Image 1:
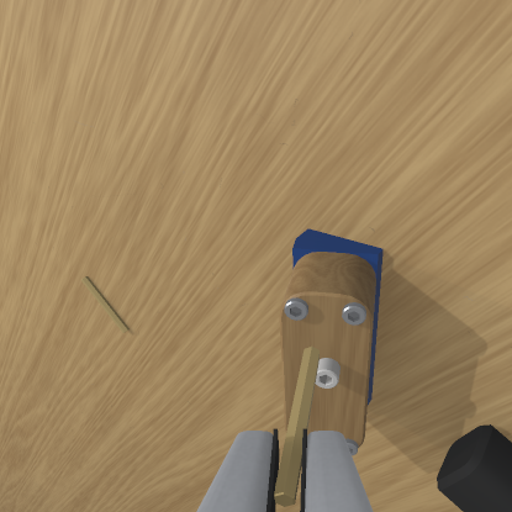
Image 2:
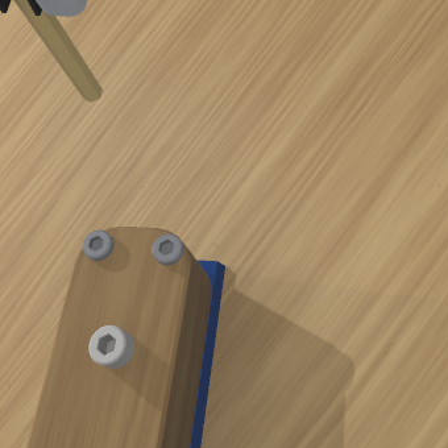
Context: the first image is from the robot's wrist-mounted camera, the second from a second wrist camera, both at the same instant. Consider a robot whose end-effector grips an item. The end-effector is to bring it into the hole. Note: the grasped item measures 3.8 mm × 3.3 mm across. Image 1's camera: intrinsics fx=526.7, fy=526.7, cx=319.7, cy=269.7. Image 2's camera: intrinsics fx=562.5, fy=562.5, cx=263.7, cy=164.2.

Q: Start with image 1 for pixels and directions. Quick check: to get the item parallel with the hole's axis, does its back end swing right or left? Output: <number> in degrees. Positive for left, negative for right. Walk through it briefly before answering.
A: Tip at (312, 352)
30 mm back along its center line: (289, 474)
If it were straight, that would be at (285, 473)
The difference has a component of 3.6 px right
At about 6.1 px/mm, that's 3.6 / 6.1 = 0.6 mm
Its back end leans asin(0.6 / 30) = 1° that way, so its tip points left
=> 1
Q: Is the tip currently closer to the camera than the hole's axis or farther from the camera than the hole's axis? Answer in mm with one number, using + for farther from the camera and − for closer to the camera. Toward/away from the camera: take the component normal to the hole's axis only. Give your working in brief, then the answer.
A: Image 1: tip at (312, 352), hole at (325, 380)
Image 2: tip at (93, 94), hole at (106, 344)
Let g be the gap along the axis, d the offset away from image 1's camera, and s the offset to the right in image 1
s ≈ -4.6 mm
In image 1 it looks -5.1 mm out along the axis: 0.7 g + 0.71 d + 0.01 s = -5.1
In image 2 it looks -37.4 mm across the axis (down is positive): 0.99 d - 0.17 s = -37.4
Solving: g = 31.9 mm, d = -38.6 mm
=> -38.6
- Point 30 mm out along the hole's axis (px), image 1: (311, 463)
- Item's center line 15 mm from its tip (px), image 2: (57, 41)
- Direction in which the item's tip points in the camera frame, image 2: [0.11, 0.45, 0.89]
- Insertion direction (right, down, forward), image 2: [0.13, 0.46, 0.88]
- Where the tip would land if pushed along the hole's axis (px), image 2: (147, 172)
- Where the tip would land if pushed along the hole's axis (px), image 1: (329, 271)
